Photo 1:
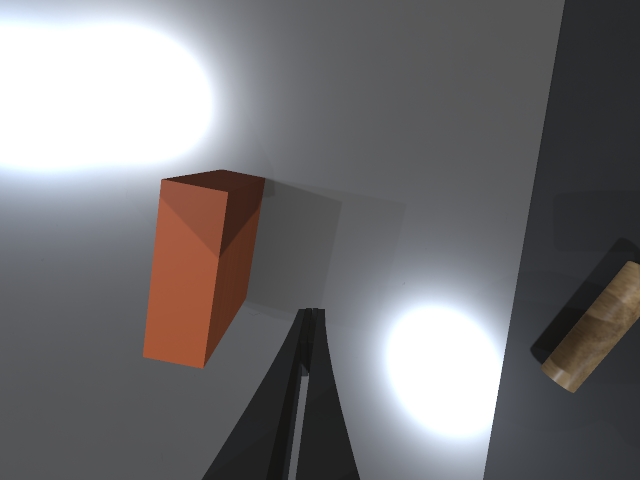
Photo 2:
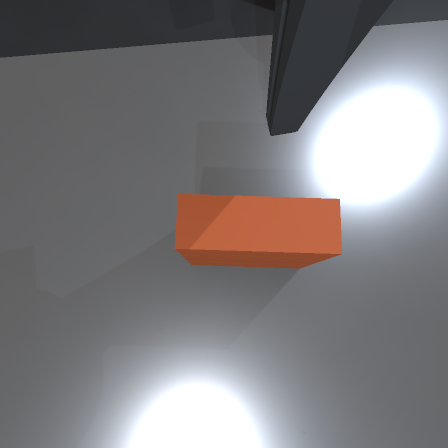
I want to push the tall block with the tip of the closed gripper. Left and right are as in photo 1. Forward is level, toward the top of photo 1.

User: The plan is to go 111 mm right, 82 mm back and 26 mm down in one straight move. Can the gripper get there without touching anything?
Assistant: Yes.
